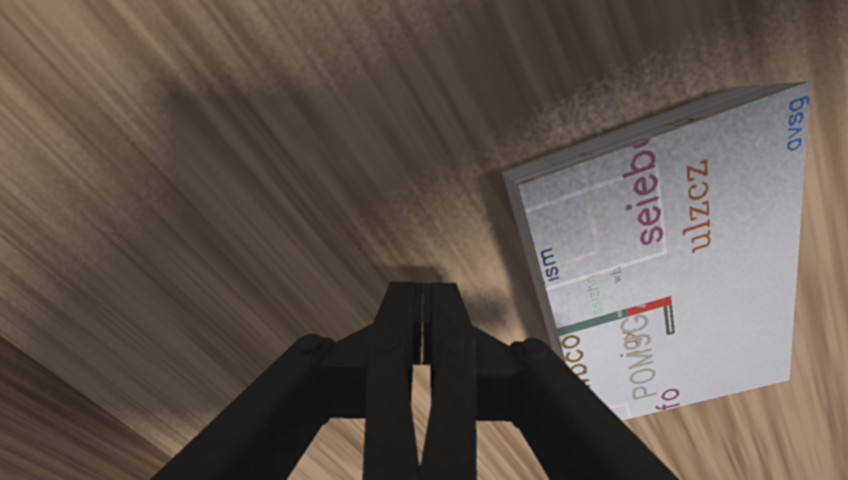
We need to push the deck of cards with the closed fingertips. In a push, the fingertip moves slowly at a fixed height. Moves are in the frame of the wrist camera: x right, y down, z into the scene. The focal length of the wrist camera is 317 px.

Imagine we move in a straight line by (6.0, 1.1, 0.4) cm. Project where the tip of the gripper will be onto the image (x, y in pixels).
(618, 336)

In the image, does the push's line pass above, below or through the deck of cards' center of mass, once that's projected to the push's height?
Below it

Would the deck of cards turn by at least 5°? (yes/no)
yes
